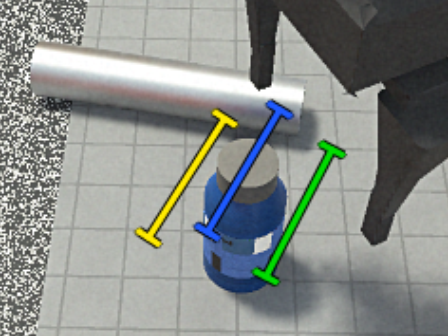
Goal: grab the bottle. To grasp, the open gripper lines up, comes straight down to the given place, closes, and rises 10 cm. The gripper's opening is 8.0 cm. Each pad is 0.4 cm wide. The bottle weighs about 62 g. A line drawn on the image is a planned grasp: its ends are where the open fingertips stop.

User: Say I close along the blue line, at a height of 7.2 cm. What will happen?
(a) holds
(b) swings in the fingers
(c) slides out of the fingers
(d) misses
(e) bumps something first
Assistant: a
